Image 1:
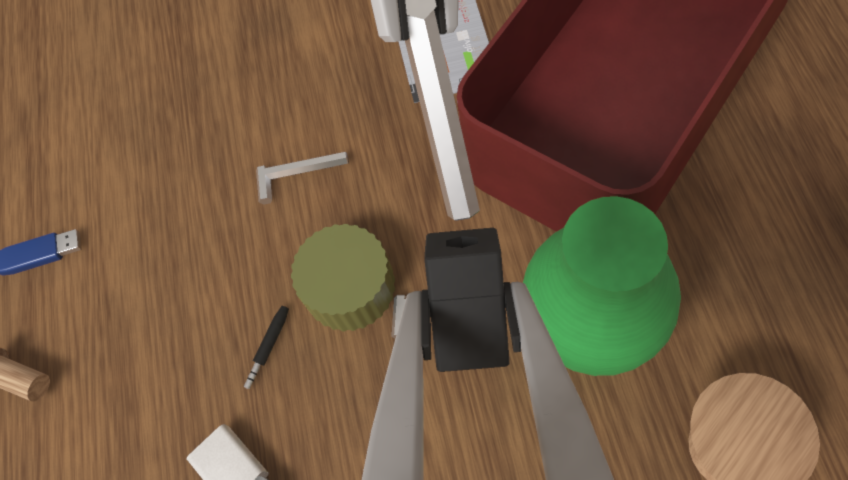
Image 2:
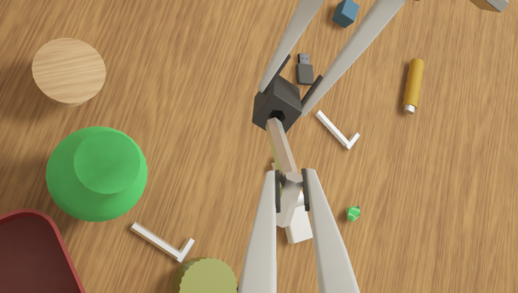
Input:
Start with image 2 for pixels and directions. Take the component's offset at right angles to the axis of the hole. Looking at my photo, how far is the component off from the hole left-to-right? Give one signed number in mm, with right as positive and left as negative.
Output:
-2 mm
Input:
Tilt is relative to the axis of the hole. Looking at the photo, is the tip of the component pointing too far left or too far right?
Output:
It's pointing too far left.
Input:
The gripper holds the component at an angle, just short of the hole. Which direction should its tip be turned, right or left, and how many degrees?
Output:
Right, 8.5 degrees
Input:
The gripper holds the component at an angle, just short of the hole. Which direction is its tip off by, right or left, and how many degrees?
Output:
Left, 8.5 degrees
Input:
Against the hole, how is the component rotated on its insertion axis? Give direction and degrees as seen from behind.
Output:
Anticlockwise 21.6°
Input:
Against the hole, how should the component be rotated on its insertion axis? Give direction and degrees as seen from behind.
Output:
Clockwise 21.6°
